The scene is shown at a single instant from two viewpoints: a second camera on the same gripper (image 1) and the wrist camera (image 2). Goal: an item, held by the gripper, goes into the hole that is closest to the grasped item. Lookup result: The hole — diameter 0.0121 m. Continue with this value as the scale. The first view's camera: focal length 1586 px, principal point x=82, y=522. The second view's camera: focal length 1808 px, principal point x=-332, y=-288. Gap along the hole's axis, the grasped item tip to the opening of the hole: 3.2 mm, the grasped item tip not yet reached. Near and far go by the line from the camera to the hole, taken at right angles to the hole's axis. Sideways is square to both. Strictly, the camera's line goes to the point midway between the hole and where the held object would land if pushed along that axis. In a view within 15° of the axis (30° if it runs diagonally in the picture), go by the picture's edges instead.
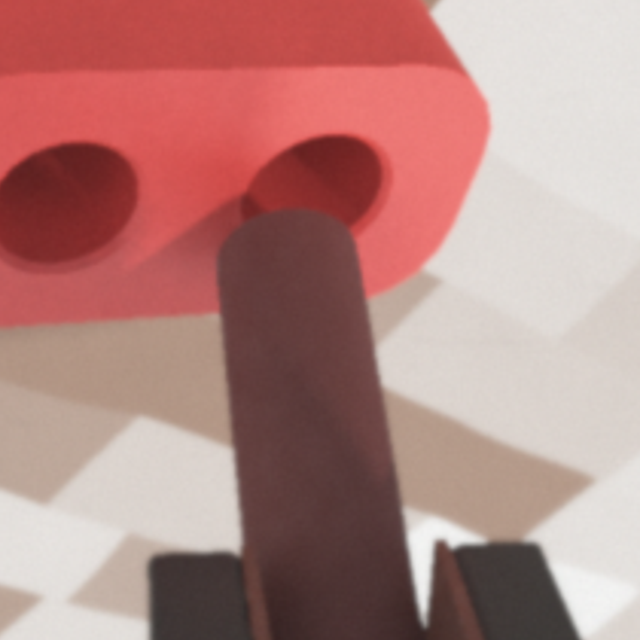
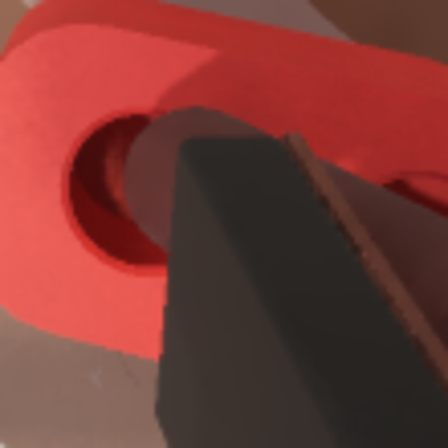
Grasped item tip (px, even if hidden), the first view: x=285, y=250
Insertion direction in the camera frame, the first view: [-0.25, -0.77, 0.59]
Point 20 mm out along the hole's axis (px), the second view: x=152, y=244
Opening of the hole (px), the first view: x=314, y=199
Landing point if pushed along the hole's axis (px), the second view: x=190, y=171
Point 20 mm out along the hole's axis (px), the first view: x=404, y=375
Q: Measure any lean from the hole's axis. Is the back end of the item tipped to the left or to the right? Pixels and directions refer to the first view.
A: left
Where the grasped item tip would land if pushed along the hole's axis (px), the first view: x=272, y=224
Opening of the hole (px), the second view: x=145, y=192
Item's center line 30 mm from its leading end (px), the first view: x=325, y=549
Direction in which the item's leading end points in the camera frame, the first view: [-0.02, -0.80, 0.60]
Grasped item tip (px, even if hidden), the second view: x=192, y=178
